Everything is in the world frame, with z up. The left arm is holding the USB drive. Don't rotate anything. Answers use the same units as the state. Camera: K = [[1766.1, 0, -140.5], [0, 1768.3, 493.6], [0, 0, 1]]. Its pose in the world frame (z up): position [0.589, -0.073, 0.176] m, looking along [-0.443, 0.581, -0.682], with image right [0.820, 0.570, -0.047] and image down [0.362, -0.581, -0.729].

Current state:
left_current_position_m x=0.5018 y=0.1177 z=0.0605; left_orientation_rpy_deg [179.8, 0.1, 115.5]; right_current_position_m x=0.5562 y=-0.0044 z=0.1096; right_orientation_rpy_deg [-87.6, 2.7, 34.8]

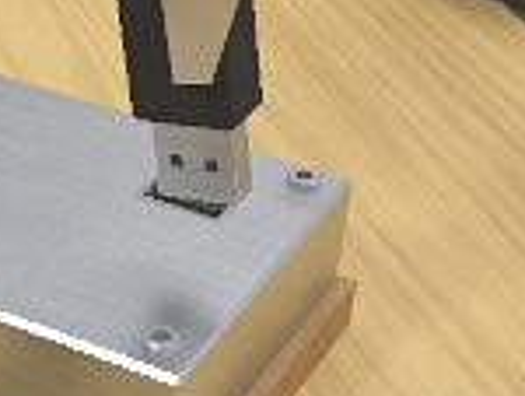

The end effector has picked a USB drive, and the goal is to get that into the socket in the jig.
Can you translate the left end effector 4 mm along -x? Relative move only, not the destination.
x=-0.0040 y=0.0000 z=0.0000
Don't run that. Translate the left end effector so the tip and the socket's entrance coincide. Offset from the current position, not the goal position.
x=-0.0085 y=0.0126 z=-0.0111
